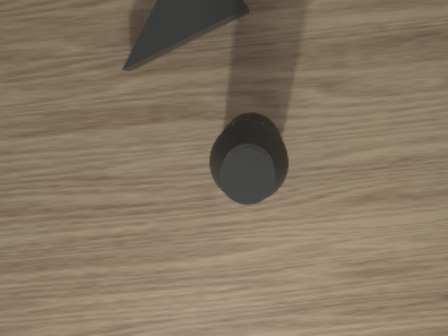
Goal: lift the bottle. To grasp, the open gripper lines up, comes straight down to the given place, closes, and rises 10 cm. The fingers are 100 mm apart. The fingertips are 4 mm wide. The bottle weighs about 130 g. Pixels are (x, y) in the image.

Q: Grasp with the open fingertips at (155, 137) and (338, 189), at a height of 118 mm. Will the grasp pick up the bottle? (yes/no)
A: yes
